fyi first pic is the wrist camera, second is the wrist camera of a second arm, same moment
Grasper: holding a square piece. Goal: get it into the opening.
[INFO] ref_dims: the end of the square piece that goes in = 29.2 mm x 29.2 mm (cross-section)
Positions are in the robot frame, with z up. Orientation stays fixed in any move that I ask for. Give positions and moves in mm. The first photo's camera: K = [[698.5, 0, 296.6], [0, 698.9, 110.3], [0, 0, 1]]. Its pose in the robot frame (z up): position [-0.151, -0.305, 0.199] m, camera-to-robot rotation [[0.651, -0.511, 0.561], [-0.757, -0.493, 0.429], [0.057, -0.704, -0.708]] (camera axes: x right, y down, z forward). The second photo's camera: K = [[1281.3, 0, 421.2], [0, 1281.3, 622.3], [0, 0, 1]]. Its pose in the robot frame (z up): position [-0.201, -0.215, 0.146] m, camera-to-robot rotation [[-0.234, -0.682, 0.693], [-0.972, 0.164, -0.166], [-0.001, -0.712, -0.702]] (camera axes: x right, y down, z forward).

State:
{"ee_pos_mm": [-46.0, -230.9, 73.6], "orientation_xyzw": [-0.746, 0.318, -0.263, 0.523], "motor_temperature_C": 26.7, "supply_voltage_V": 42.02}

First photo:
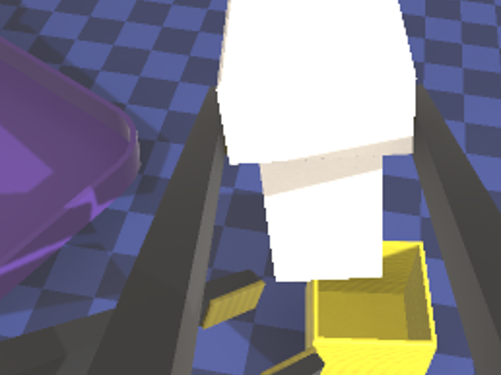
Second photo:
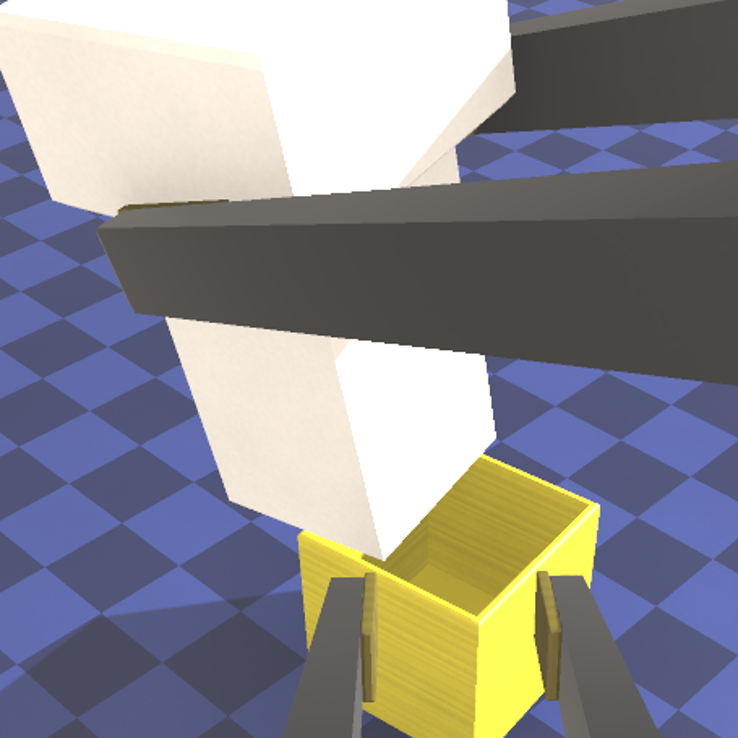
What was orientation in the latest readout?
[-0.746, 0.318, -0.263, 0.523]

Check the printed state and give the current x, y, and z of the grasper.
[-46.0, -230.9, 73.6]

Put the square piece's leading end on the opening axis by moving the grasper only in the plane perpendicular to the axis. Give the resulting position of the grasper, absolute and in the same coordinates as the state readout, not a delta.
[-40.5, -246.1, 73.6]
